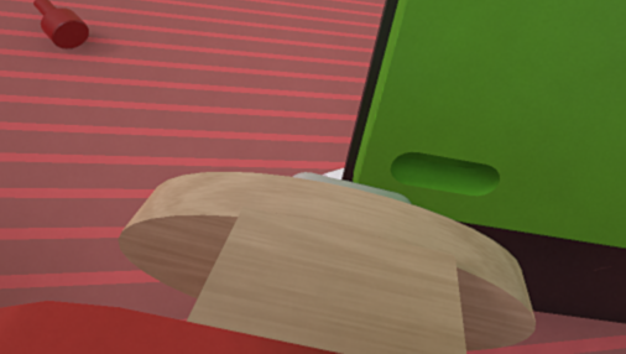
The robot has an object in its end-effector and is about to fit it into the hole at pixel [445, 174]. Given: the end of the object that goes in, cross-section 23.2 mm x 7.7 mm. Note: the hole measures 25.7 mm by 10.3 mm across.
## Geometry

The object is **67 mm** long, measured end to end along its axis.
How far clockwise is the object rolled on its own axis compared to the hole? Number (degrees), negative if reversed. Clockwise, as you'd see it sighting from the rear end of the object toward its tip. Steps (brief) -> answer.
Across its tip, its midline runs from (287, 185) to (410, 214)
Matched to the hole, that would run from (287, 187) to (411, 213)
So it's rolled about 2° clockwise
Final answer: 2
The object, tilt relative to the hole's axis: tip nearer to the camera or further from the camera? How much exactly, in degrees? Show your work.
If it were straight, the object would be seen about 48° from end-on
It's seen about 38° from end-on
Its rear end leans 48 - 38 = 10° nearer to the camera, so its tip points further from the camera
Final answer: further, 10°
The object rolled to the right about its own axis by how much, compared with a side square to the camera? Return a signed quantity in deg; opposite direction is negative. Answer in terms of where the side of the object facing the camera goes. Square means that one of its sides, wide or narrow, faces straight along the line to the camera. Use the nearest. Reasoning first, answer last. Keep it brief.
Across its tip, its midline runs from (287, 185) to (410, 214)
Square to the camera, that would run from (287, 190) to (412, 210)
So it's rolled about 5° to the right
Final answer: 5
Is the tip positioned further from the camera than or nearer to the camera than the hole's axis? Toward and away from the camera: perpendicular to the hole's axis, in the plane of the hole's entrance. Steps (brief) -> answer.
Tip at (349, 200), hole at (445, 174)
Gap along the axis ≈ 22.2 mm
Pushed straight in, it lands at (358, 119)
Its miss has a component of 56.8 px nearer to the camera
Scale that way ≈ 3.45 px/mm
Offset = 56.8 / 3.45 = 16.5 mm
Final answer: nearer
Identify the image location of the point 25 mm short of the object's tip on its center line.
(326, 329)
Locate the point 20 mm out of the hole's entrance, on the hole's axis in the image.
(454, 249)
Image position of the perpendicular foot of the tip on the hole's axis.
(455, 259)
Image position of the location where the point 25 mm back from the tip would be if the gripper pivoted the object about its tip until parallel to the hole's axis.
(333, 351)
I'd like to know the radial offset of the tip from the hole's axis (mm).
25.0 mm
